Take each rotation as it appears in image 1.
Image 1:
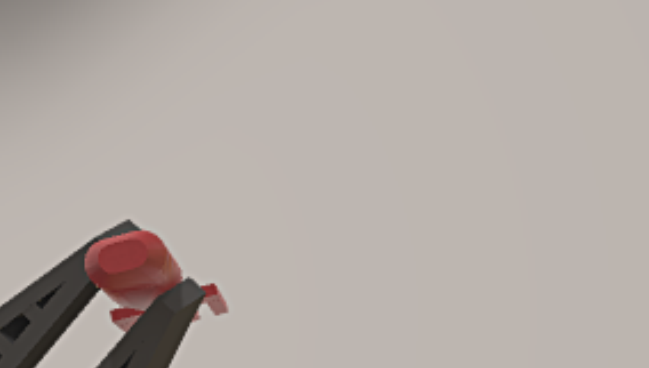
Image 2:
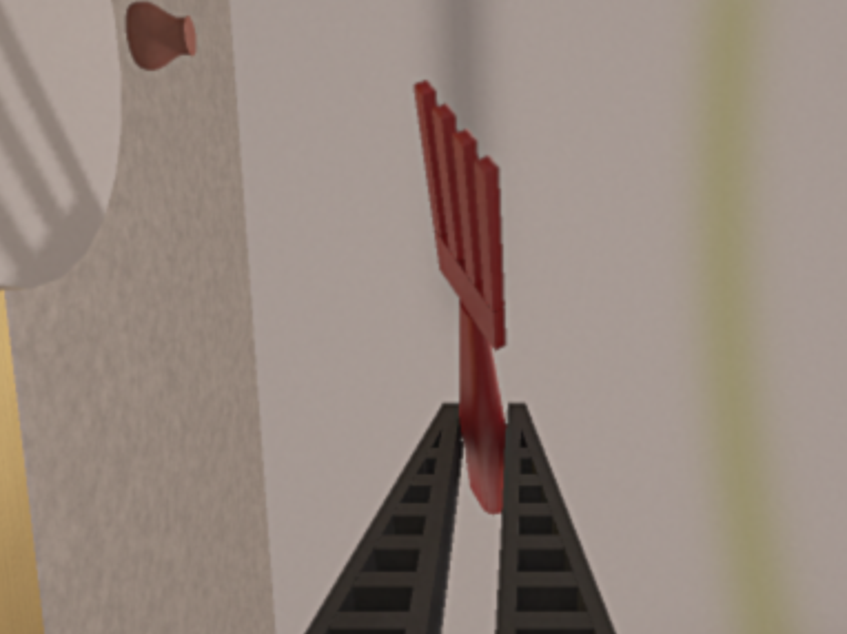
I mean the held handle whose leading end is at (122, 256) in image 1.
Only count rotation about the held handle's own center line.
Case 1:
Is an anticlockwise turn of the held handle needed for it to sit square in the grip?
yes
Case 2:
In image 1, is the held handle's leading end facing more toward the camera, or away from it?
toward
